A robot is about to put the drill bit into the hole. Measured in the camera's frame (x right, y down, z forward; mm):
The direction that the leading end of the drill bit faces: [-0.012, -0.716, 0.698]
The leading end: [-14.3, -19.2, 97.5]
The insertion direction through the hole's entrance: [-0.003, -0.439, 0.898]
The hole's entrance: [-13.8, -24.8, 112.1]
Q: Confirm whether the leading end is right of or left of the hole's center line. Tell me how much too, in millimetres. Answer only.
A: 0 mm

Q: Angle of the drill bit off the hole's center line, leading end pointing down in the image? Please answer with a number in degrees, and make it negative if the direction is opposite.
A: -20

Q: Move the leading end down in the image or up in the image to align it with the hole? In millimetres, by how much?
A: down, 1 mm
